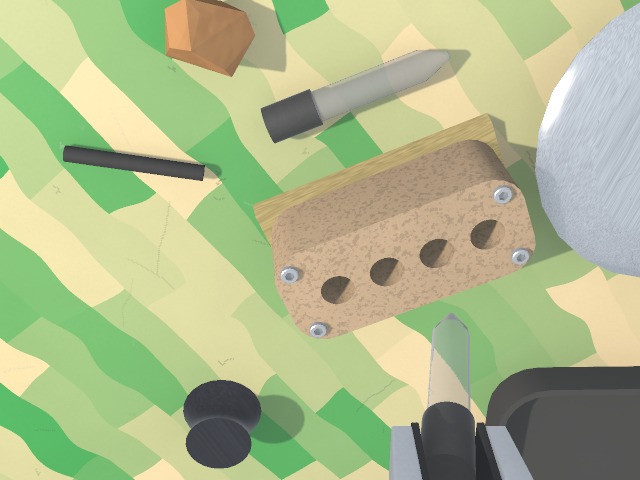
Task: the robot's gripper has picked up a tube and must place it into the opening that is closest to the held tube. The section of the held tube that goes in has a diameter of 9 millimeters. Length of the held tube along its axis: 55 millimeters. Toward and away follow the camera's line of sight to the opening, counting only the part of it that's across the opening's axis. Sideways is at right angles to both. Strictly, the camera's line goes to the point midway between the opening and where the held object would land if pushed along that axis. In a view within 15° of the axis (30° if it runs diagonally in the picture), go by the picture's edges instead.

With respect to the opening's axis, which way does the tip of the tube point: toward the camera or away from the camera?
Away
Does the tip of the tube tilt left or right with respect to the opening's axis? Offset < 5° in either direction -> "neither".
Right
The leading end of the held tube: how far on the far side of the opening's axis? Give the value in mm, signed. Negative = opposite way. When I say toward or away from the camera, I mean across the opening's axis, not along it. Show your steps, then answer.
Tip at (451, 316), opening at (436, 253)
Gap along the axis ≈ 25.4 mm
Pushed straight in, it lands at (429, 260)
Its miss has a component of 4.2 px away from the camera
Scale that way ≈ 2.84 px/mm
Offset = 4.2 / 2.84 = 1.5 mm
=> 1.5
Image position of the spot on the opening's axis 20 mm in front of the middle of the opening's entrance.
(454, 296)
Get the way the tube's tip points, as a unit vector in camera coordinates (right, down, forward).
[0.18, -0.46, 0.87]
